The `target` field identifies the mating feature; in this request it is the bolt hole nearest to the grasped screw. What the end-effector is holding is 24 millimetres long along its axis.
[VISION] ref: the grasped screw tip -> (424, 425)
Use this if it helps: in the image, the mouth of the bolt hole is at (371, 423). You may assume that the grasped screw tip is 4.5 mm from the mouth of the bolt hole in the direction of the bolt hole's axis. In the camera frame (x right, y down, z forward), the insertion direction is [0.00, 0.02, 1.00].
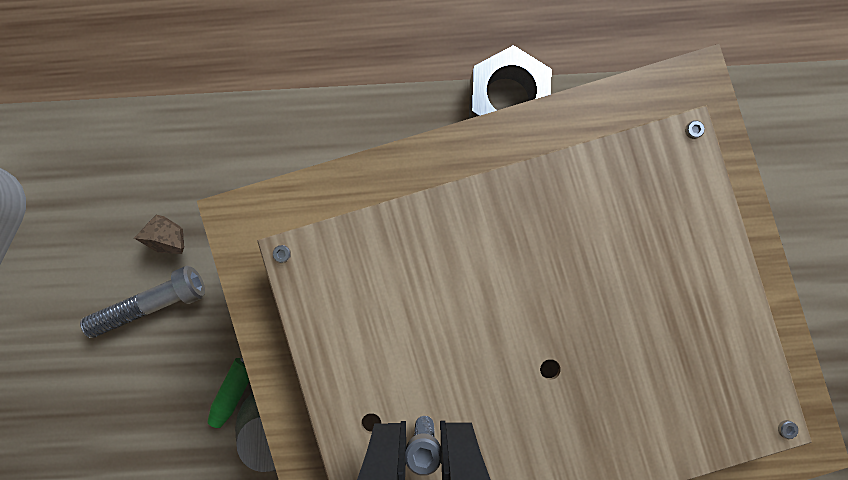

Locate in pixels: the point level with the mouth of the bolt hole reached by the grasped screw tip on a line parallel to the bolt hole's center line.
(424, 419)
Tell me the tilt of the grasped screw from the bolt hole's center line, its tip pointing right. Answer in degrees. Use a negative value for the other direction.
1
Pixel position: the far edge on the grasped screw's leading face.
(423, 434)
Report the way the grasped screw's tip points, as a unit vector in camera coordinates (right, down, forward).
[0.02, 0.04, 1.00]
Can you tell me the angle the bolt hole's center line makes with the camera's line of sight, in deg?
18
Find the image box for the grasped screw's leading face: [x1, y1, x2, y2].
[415, 415, 434, 434]
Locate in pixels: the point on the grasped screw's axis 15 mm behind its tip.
(423, 444)
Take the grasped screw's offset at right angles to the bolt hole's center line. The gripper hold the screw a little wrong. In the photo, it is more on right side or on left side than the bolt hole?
Right side
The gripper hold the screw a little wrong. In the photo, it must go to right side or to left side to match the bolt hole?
Left side
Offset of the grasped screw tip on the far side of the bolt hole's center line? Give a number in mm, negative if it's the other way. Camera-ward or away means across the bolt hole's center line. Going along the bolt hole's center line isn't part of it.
-3.0
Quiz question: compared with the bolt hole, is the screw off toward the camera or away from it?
Toward it
